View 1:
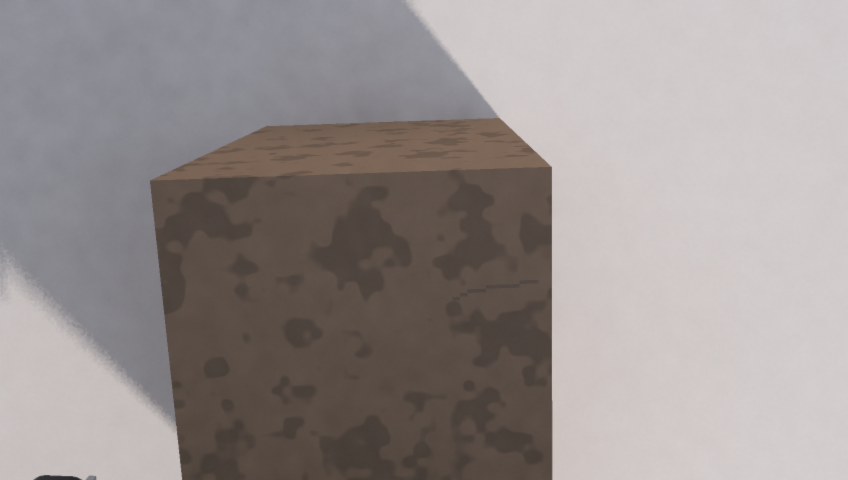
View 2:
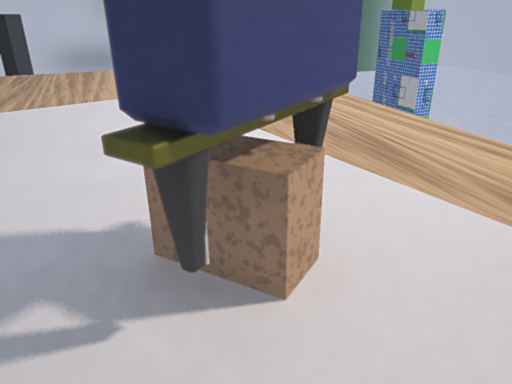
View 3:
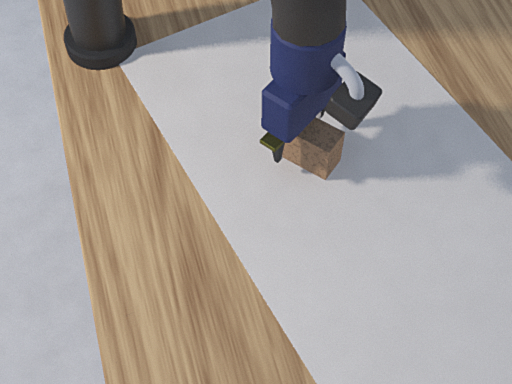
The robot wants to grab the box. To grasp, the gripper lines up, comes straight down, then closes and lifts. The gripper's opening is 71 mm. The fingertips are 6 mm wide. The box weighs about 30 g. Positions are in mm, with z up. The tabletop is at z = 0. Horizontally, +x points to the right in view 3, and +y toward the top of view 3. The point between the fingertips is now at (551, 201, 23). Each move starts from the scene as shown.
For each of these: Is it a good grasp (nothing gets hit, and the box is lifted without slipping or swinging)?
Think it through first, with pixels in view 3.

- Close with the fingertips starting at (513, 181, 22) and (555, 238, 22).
Open fingertips: (266, 152) and (302, 112)
Their height above the table: 22 mm
Way in: clear.
The fingers overlap it by 30 mm from their tips.
Width at the pads: 33 mm
Once gripped, the pads press on it head-on.
Weight: about 30 g
Center of mass: (309, 143), 33 mm horizontally from the middle of where it's gripped
The pads can hold that.
Answer: Yes.

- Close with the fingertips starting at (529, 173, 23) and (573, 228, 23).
Open fingertips: (280, 157) and (317, 118)
Their height above the table: 23 mm
Way in: clear.
The fingers overlap it by 29 mm from their tips.
Width at the pads: 33 mm
Once gripped, the pads press on it head-on.
Weight: about 30 g
Center of mass: (309, 143), 14 mm horizontally from the middle of where it's gripped
The pads can hold that.
Answer: Yes.

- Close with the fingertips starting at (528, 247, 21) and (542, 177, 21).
Open fingertips: (278, 107) and (292, 155)
Their height above the table: 21 mm
Way in: clear.
The fingers overlap it by 31 mm from their tips.
They meet a corner or a slope.
That's too steep for friction to hold.
Answer: No.

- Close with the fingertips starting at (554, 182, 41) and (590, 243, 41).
Open fingertips: (304, 141) and (333, 98)
Their height above the table: 41 mm
Way in: a finger hits the box at (306, 136).
Answer: No.

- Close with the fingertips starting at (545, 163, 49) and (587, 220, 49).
Open fingertips: (296, 150) and (332, 109)
Their height above the table: 49 mm
Way in: clear.
The fingers overlap it by 3 mm from their tips.
Width at the pads: 33 mm
Once gripped, the pads press on it head-on.
Weight: about 30 g
Center of mass: (309, 143), 4 mm horizontally from the middle of where it's gripped
The pads can hold that.
Answer: Yes.
